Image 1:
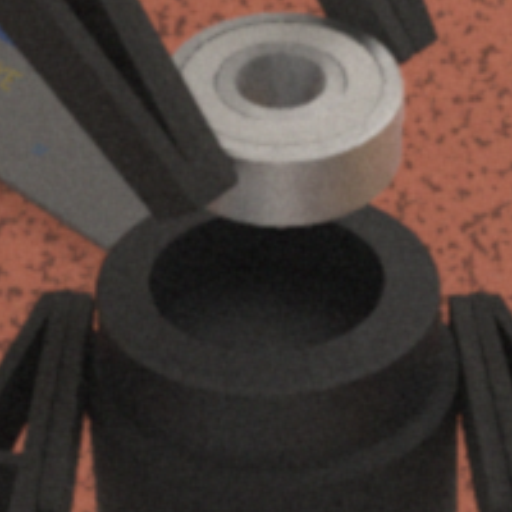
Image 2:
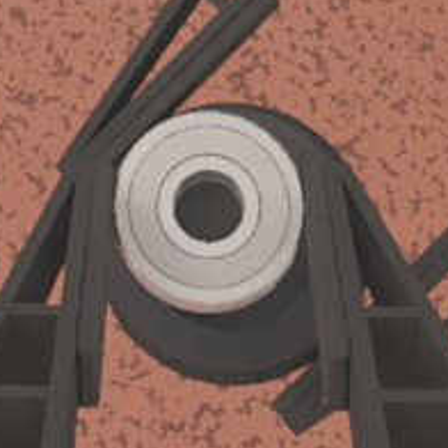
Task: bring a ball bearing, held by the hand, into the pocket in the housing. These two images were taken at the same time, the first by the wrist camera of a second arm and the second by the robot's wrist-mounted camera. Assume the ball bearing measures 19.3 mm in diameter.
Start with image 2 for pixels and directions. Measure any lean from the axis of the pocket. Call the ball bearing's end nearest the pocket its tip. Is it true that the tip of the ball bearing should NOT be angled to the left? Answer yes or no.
yes
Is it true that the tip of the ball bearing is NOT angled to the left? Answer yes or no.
no
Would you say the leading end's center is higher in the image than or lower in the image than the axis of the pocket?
higher
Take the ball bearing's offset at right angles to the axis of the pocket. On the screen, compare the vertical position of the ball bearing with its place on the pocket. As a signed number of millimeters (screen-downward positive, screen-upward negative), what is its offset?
-1.2 mm
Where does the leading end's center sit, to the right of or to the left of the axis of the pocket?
left
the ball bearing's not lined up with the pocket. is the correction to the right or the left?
to the right
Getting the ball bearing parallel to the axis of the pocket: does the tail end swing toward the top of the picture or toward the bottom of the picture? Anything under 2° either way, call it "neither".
down
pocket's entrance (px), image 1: (266, 277)
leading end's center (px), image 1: (281, 145)
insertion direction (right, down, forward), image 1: [0.07, 0.91, 0.42]
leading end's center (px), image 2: (208, 216)
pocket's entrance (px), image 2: (227, 236)
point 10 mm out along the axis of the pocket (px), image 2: (221, 230)
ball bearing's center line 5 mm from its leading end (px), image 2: (208, 208)
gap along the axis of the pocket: 12.9 mm
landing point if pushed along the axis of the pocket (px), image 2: (216, 225)
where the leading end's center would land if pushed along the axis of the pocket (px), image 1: (286, 277)
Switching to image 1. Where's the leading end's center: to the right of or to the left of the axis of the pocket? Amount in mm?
right, 1.7 mm
